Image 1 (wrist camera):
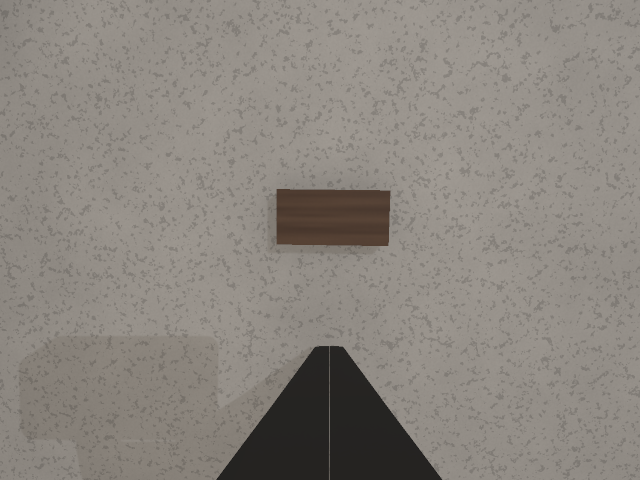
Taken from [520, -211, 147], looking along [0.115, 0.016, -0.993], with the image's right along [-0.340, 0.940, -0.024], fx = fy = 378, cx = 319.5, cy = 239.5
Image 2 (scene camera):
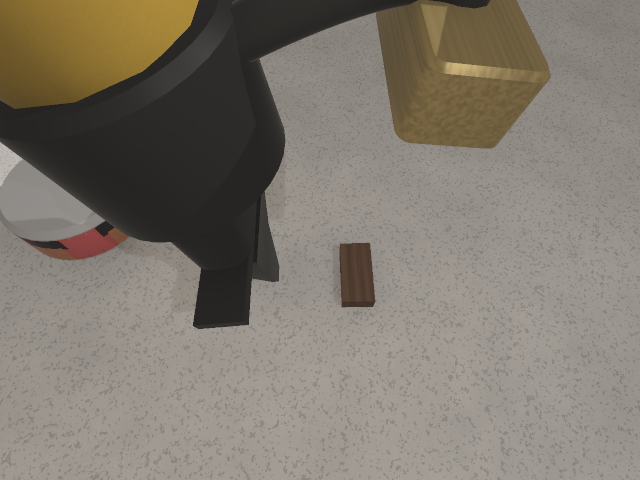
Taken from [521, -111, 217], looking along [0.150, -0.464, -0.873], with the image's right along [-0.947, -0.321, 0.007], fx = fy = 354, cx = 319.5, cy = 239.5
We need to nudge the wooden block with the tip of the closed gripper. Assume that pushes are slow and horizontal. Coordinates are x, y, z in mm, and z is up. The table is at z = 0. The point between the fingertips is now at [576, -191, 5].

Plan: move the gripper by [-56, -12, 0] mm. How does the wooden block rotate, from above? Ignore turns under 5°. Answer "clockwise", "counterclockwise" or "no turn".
counterclockwise
